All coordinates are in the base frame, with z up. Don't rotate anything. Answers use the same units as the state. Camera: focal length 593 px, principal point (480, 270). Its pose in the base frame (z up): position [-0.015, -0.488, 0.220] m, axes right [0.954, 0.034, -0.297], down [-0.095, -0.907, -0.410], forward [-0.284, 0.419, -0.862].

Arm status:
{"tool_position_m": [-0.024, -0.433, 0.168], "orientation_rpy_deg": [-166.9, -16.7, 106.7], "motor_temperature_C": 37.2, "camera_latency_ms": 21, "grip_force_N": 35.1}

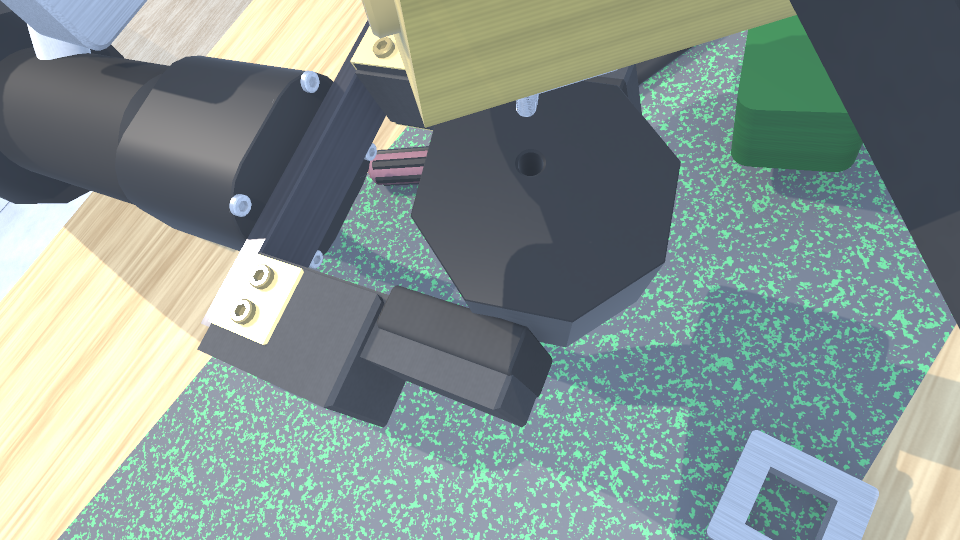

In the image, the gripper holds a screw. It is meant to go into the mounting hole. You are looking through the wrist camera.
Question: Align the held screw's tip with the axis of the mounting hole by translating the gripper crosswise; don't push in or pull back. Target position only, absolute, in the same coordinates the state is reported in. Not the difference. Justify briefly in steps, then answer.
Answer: Now at [-0.024, -0.433, 0.168]
Move by [0.000, -0.001, 0.000]
x: -0.024 + 0.000 = -0.024
y: -0.433 - 0.001 = -0.434
z: 0.168 + 0.000 = 0.168
Answer: [-0.024, -0.434, 0.168]
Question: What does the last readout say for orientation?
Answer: [-166.9, -16.7, 106.7]
